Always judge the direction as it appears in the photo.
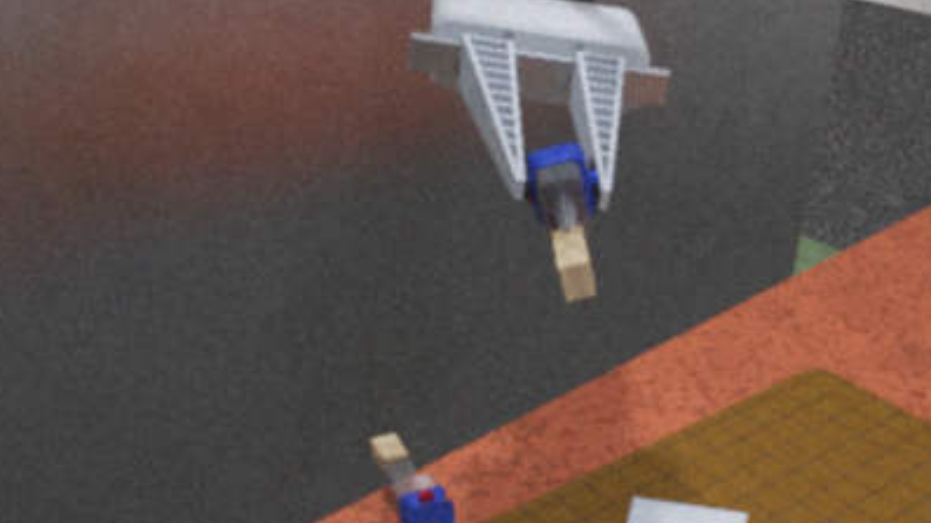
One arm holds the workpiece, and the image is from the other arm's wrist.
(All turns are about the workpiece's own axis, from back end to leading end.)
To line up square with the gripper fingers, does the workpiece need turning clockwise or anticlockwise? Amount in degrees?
clockwise, 21.7°
